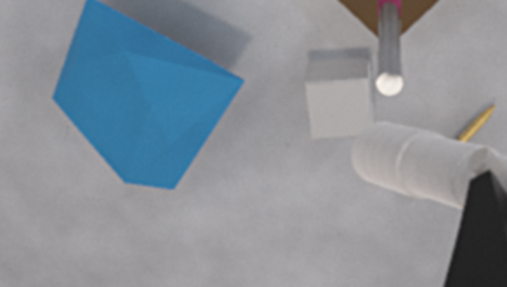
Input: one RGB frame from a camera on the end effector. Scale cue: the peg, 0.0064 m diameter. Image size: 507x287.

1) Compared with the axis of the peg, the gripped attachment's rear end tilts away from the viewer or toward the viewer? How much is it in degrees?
toward, 21°
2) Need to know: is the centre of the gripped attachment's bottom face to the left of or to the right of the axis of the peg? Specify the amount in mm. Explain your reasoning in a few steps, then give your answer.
Leading end at (378, 152), peg at (389, 83)
Gap along the axis ≈ 32.5 mm
Pushed straight on, it lands at (380, 90)
Its miss has a component of 9.0 px to the left
Scale that way ≈ 3.94 px/mm
Offset = 9.0 / 3.94 = 2.3 mm
Final answer: left, 2.3 mm
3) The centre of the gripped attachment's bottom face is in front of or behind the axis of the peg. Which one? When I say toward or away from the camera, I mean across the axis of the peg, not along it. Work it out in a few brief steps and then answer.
Leading end at (378, 152), peg at (389, 83)
Gap along the axis ≈ 32.5 mm
Pushed straight on, it lands at (380, 90)
Its miss has a component of 7.1 px away from the viewer
Scale that way ≈ 3.58 px/mm
Offset = 7.1 / 3.58 = 2.0 mm
Final answer: behind
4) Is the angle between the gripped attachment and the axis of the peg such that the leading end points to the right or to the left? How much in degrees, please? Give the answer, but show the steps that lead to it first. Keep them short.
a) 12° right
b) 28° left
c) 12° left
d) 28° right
Leading end at (378, 152)
30 mm back along its center line: (453, 172)
If it were straight, that would be at (376, 229)
The difference has a component of 76.0 px to the right
At about 5.38 px/mm, that's 76.0 / 5.38 = 14.1 mm
Its rear end leans asin(14.1 / 30) = 28° that way, so its leading end points to the left
Final answer: b
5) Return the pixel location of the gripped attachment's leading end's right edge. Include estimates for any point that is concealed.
(405, 150)
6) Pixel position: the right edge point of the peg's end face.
(402, 83)
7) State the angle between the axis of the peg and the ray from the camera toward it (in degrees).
24°
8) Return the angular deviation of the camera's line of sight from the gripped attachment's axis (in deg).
29°
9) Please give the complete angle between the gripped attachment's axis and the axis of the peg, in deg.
34°
